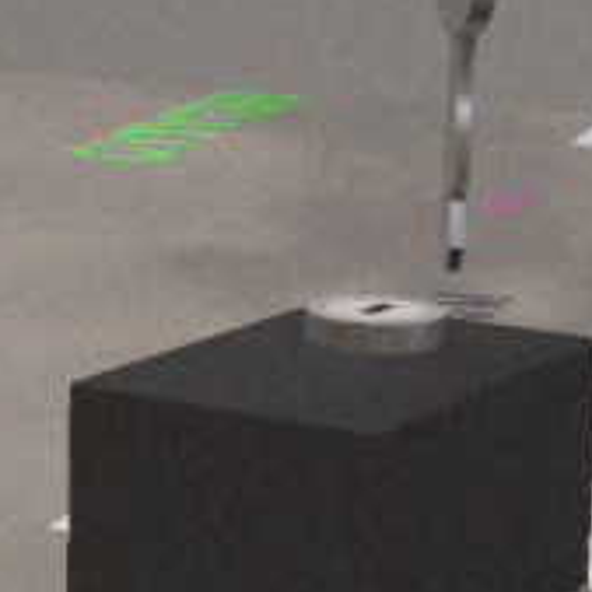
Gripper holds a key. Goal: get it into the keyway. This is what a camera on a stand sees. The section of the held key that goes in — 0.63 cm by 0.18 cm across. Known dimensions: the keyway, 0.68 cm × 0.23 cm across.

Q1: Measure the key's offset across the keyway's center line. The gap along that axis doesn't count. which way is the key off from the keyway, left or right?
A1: right
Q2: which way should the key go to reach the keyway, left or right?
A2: left
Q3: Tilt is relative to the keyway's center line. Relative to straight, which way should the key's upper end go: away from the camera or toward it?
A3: Its upper end should go toward the camera.
